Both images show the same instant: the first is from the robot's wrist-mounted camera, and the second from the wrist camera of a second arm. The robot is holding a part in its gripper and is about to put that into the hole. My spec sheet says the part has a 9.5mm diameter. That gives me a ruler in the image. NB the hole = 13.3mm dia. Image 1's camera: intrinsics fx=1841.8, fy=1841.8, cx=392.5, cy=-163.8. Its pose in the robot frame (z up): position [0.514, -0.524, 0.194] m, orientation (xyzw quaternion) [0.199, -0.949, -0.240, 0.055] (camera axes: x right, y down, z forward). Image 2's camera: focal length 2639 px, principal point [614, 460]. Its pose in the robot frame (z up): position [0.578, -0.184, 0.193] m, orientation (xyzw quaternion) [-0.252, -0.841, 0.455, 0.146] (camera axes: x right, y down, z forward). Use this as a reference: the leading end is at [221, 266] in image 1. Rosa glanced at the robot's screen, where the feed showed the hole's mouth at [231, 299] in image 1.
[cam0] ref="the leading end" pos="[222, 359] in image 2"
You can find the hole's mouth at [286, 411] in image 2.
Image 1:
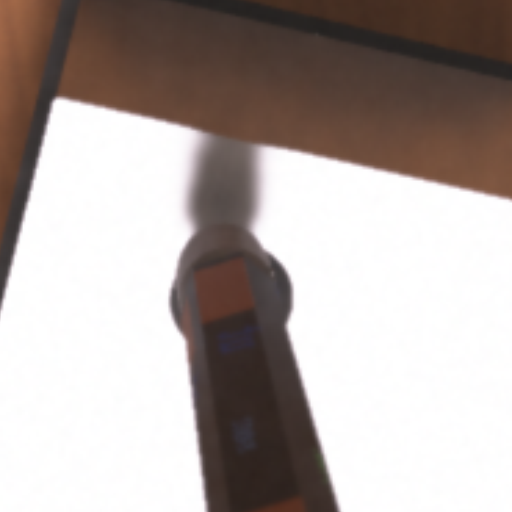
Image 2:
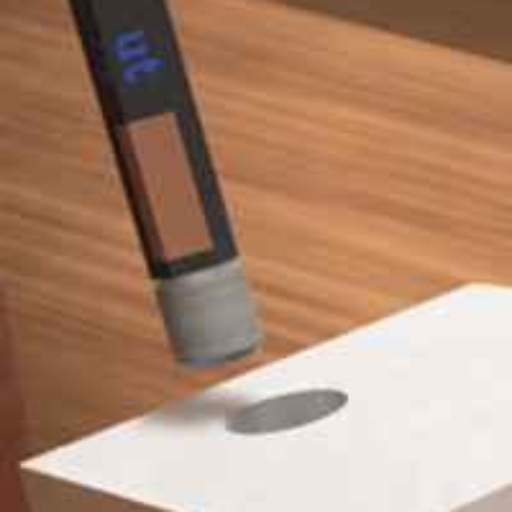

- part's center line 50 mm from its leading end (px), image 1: [264, 474]
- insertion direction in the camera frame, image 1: [-0.09, -0.20, 0.98]
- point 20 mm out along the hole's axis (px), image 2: [241, 227]
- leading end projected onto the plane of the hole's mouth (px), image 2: [235, 412]
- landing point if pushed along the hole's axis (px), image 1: [221, 242]
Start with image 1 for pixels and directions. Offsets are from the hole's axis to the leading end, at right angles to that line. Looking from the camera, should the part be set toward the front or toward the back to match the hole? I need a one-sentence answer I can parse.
It should be set toward the back.
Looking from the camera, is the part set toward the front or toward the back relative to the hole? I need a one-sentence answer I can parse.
It is set toward the front.
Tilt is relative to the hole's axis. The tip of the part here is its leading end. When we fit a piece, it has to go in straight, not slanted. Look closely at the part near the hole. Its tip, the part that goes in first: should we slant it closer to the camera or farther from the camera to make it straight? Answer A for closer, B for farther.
A
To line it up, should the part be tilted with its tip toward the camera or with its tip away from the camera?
Tilt it 6.9° with its tip toward the camera.
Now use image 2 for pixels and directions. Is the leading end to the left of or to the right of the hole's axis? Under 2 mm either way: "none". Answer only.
left
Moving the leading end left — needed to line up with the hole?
no
